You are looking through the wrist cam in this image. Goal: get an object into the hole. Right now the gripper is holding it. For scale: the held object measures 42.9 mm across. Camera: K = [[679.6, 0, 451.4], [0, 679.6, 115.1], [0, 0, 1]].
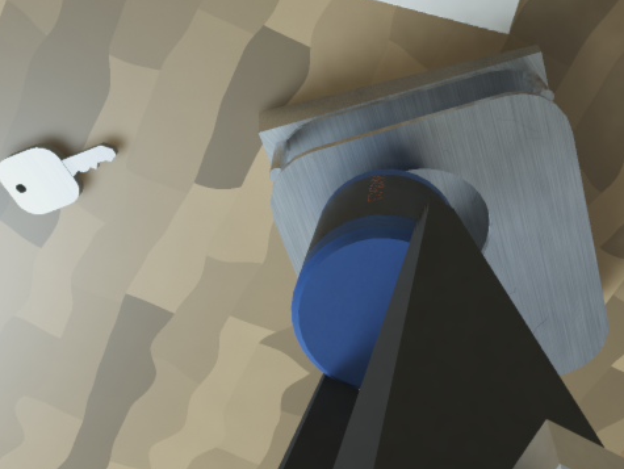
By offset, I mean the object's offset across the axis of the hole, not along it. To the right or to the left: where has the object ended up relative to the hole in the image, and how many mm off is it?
To the left, 10 mm
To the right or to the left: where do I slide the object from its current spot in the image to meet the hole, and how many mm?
To the right, 10 mm
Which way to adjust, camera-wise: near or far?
Far.
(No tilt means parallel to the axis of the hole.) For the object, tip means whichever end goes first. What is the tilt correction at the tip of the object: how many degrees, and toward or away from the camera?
10.7° toward the camera
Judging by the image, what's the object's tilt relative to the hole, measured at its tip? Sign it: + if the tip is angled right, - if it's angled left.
4.0°
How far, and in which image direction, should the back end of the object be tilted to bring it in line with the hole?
4.0° to the right
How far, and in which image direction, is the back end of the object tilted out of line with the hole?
4.0° to the left
